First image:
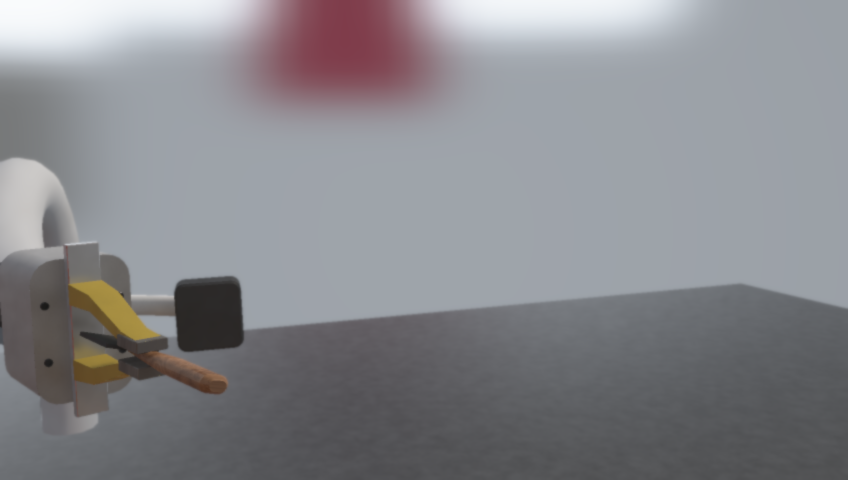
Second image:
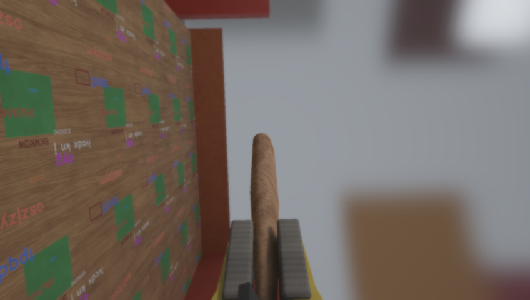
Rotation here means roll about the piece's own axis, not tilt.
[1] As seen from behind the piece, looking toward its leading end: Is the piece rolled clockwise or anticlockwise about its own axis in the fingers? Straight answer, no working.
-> Anticlockwise
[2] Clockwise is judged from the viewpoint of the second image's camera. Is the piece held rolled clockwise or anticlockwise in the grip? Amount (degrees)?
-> 17.8 deg anticlockwise
